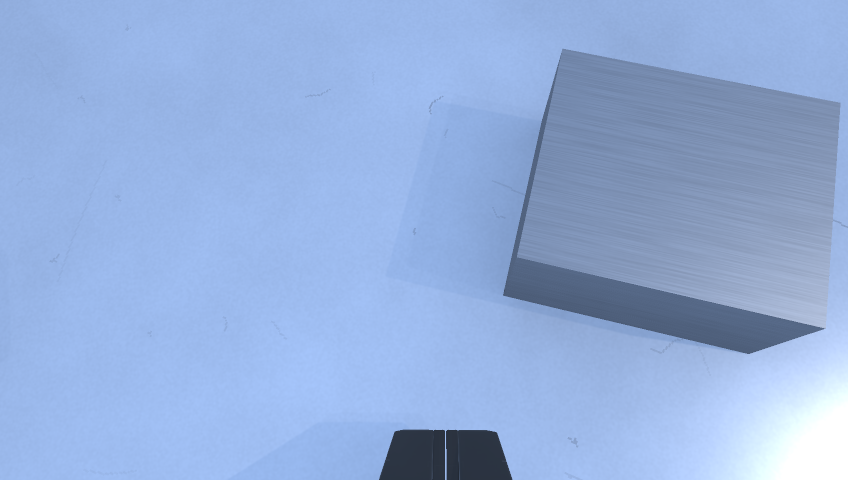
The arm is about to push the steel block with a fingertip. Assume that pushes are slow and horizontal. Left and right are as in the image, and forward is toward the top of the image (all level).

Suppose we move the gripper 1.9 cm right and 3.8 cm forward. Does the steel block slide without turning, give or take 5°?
No.

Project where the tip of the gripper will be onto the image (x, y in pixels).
(539, 232)

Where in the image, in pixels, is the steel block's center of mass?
(658, 206)

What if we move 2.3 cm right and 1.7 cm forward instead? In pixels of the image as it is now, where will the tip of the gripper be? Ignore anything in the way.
(568, 341)

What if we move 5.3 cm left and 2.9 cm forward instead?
(173, 283)
